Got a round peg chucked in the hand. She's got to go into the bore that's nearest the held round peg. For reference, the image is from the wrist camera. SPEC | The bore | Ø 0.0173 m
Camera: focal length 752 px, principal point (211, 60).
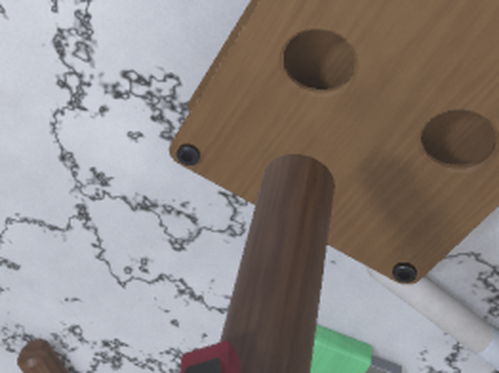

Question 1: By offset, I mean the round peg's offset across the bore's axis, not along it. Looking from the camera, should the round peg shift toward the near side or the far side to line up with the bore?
Near side
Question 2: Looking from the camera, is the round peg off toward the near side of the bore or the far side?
Far side
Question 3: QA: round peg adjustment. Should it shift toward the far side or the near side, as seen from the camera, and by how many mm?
Near side, 0.9 mm
